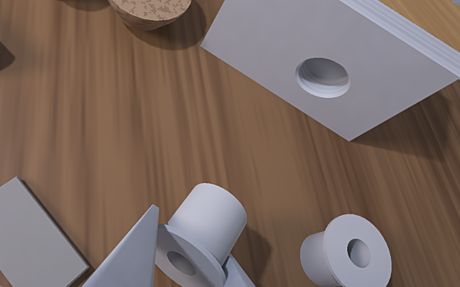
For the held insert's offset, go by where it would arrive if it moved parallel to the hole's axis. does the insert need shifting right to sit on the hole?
yes
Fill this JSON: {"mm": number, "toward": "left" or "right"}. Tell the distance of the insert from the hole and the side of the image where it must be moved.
{"mm": 18.9, "toward": "right"}
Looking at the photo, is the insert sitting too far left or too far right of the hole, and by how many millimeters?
Too far left, 18.9 mm
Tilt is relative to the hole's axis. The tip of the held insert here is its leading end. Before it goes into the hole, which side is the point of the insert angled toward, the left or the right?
It's angled toward the right.
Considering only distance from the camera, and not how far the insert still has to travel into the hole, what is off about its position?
It is too close to the camera
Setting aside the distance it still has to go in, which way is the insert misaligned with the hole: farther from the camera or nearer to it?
Nearer
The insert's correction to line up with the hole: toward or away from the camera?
Away
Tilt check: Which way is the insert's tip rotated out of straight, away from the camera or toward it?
The tip is rotated 11.8° away from the camera.
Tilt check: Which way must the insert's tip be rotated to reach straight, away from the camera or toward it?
The tip must be rotated 11.8° toward the camera.
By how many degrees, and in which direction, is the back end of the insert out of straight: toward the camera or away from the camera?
11.8°, toward the camera
